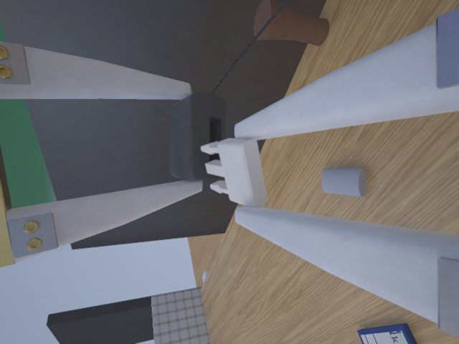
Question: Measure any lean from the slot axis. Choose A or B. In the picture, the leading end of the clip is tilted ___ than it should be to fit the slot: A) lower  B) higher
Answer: B

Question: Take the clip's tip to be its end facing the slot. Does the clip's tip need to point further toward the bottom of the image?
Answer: Yes

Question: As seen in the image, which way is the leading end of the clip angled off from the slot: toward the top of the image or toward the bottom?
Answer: top

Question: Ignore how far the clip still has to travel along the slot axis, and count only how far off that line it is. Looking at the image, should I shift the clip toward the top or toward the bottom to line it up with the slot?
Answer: Shift it toward the top of the image.

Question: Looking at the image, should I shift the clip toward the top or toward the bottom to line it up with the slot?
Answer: Shift it toward the top of the image.

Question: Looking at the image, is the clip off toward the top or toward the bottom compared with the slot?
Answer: It's off toward the bottom of the image.

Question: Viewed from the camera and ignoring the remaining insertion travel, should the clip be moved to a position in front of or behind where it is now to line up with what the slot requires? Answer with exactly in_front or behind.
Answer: behind

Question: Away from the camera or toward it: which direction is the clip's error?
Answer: Toward the camera.

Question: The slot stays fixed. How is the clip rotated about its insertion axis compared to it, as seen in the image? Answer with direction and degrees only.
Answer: counterclockwise 20 degrees

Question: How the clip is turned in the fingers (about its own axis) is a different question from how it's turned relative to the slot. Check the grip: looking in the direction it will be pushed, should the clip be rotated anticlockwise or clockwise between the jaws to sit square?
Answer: It should be rotated clockwise between the jaws.

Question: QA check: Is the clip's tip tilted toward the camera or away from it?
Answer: The tip is tilted 4° toward the camera.
